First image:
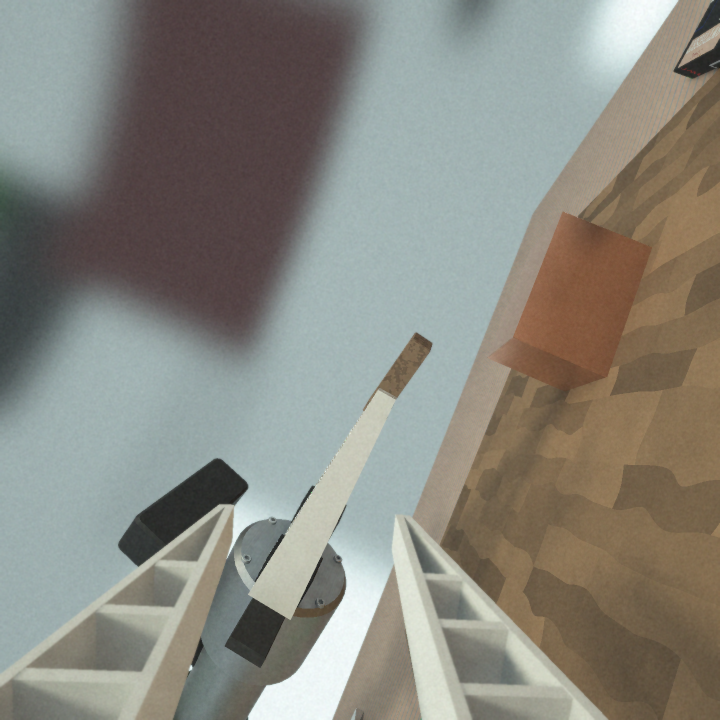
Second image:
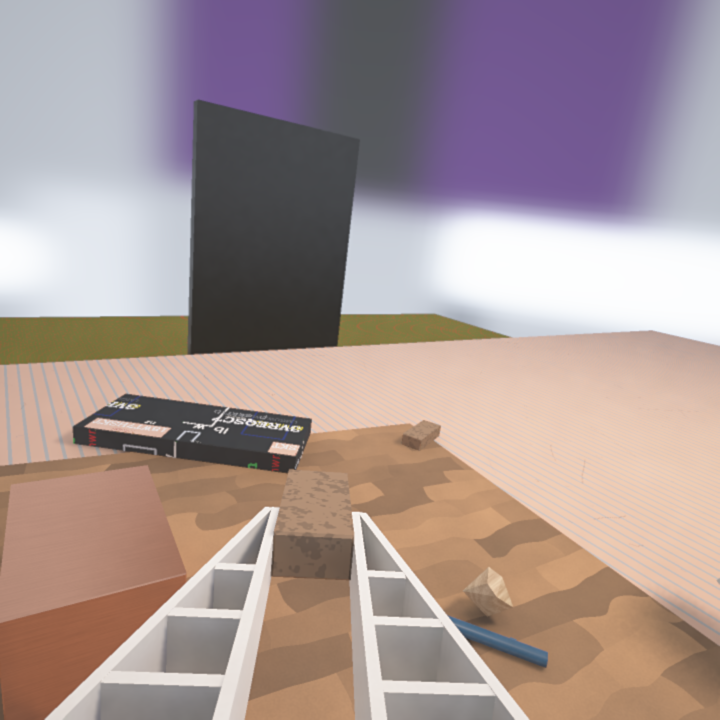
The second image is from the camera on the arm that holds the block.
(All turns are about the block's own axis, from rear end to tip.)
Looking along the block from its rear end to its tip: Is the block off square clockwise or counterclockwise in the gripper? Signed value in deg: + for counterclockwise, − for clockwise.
0
